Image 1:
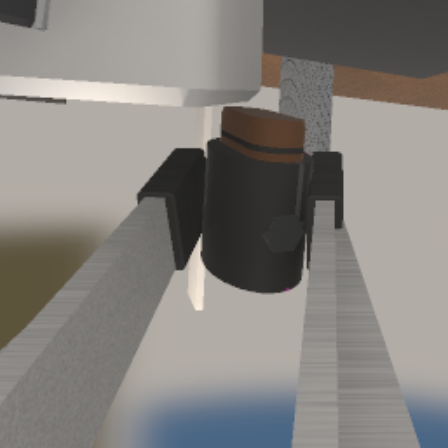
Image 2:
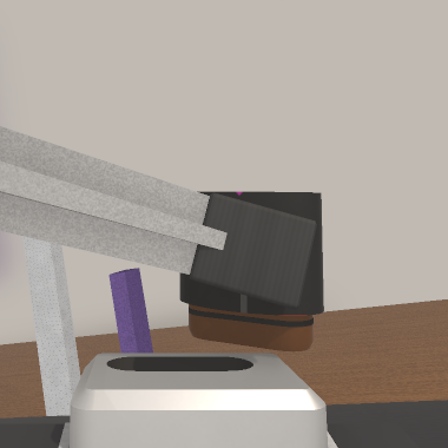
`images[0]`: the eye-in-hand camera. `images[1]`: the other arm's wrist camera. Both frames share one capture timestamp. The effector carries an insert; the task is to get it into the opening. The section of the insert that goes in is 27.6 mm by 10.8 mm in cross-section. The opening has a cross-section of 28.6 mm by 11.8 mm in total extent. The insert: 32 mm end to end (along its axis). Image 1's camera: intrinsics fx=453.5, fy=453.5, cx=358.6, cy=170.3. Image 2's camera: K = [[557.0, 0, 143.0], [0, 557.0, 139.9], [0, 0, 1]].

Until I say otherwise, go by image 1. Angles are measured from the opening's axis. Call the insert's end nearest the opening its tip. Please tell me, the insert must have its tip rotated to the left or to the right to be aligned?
To the left.
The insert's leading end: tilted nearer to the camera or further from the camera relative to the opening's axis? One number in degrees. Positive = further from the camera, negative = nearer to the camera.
-1
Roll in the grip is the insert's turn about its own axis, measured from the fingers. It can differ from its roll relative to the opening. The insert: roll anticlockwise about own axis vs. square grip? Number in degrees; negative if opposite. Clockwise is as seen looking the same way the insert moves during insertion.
-30
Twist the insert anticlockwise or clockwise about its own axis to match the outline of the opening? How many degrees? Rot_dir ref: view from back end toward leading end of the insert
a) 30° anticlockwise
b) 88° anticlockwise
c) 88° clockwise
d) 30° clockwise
a
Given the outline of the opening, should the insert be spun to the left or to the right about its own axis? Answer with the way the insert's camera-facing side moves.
left
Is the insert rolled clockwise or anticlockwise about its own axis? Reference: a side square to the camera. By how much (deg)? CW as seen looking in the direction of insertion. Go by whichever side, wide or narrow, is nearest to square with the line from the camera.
clockwise, 21°
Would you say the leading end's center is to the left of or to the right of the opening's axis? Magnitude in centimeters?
right, 1.57 cm
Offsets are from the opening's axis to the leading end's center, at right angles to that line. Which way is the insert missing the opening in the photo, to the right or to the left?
It's missing it to the right.
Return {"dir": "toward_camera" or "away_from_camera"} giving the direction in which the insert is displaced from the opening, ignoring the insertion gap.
{"dir": "away_from_camera"}
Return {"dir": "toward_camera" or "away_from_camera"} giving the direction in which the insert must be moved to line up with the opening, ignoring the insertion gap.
{"dir": "toward_camera"}
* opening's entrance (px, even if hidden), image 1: (172, 100)
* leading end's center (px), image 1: (261, 112)
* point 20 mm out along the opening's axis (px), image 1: (172, 215)
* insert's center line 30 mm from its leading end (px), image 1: (251, 251)
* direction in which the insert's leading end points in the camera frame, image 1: [0.12, -0.98, -0.18]
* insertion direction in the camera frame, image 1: [0.07, -0.98, -0.17]
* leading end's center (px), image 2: (248, 340)
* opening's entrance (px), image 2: (179, 363)
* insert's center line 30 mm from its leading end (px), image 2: (247, 201)
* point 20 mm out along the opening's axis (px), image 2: (178, 259)
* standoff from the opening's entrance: 0.20 cm
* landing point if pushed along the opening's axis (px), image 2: (248, 349)
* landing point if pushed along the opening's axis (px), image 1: (262, 102)
